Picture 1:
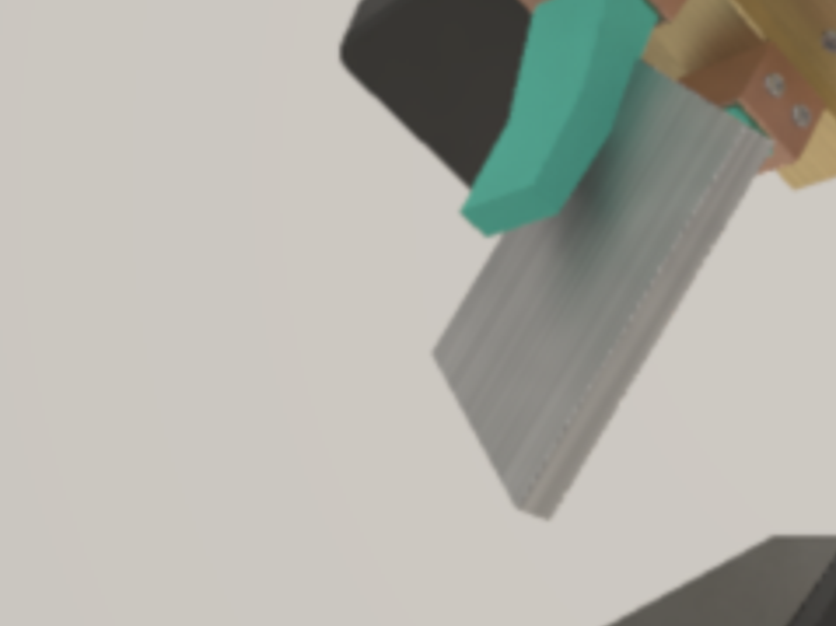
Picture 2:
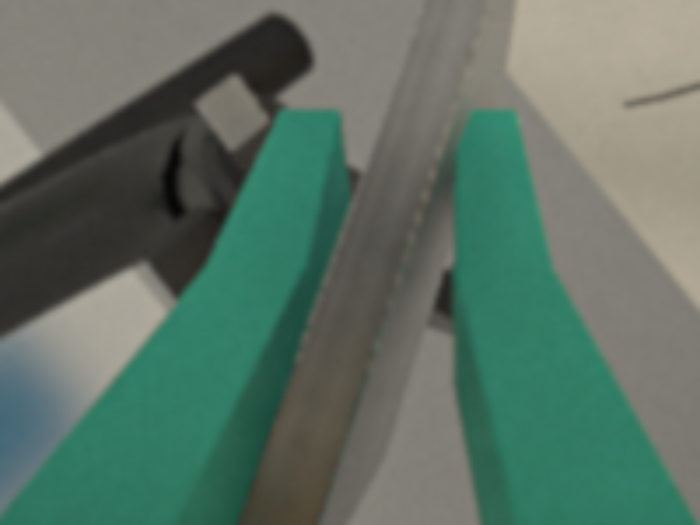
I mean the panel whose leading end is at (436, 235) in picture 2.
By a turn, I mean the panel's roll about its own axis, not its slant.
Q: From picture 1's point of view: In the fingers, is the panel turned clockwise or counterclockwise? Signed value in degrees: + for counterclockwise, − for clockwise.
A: 17.6

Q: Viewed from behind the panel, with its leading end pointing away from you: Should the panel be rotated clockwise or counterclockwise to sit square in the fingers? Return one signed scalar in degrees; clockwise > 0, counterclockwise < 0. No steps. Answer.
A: -17.6

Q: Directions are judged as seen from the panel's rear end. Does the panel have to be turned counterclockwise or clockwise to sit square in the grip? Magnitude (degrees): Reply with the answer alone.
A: counterclockwise, 17.6°

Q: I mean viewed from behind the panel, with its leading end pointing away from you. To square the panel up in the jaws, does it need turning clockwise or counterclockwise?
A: counterclockwise
